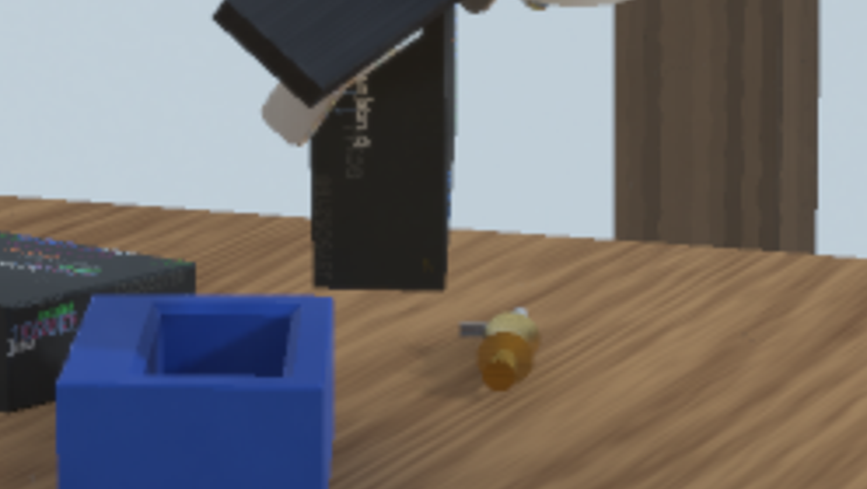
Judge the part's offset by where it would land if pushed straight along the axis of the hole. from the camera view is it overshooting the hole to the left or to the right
to the right
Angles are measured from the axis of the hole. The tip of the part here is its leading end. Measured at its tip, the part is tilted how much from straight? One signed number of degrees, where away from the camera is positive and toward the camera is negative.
+21°
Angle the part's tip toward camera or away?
toward
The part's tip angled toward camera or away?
away
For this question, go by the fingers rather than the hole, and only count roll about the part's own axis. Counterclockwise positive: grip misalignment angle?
+31°
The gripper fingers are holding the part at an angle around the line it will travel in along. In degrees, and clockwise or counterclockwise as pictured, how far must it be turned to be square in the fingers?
31 degrees, clockwise
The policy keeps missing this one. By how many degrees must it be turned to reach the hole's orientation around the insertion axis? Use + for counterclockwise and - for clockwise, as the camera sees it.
2°
